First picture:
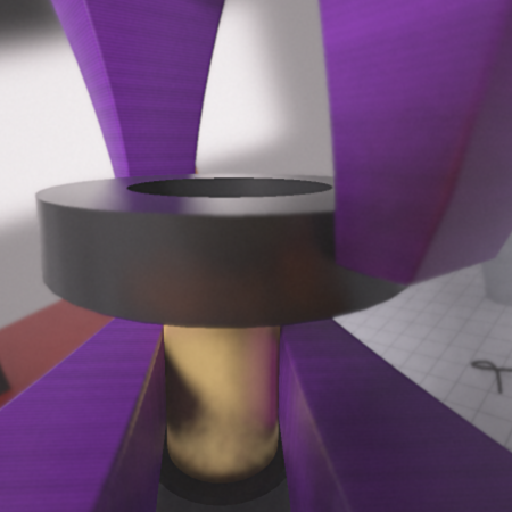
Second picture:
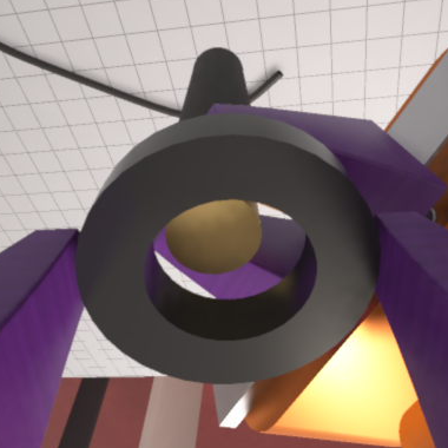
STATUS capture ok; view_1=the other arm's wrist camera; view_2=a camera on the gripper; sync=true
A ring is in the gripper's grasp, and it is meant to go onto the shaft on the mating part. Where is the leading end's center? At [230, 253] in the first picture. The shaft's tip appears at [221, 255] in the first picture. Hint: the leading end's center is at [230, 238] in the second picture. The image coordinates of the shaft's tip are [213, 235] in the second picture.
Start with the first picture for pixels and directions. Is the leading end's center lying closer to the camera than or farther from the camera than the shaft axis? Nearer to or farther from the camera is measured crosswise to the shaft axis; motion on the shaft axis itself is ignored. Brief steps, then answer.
The first picture: leading end at [230, 253], shaft at [221, 255]
The second picture: leading end at [230, 238], shaft at [213, 235]
Let g be the gap along the axis, d the offset away from the first picture's camera, and s the offset to the right in the first picture
s ≈ 1.2 mm
In the first picture it looks 0.2 mm out along the axis: 0.97 g + 0.26 d = 0.2
In the second picture it looks 2.7 mm across the axis (right is positive): -0.88 d + 0.48 s = 2.7
Solving: g = 0.9 mm, d = -2.4 mm
Answer: Closer

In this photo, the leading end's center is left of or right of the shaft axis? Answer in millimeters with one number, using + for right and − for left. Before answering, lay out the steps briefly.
Leading end at [230, 253], shaft at [221, 255]
Gap along the axis ≈ 0.9 mm
Pushed straight on, it lands at [230, 260]
Its miss has a component of 9.2 px right
Scale that way ≈ 7.43 px/mm
Offset = 9.2 / 7.43 = 1.2 mm
Answer: 1.2
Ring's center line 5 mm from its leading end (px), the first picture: [230, 216]
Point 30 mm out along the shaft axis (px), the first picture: [219, 22]
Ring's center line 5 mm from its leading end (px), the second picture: [230, 258]
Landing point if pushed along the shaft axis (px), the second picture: [230, 235]

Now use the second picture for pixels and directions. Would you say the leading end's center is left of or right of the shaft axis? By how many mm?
2.7 mm right

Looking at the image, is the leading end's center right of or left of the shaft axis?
Right
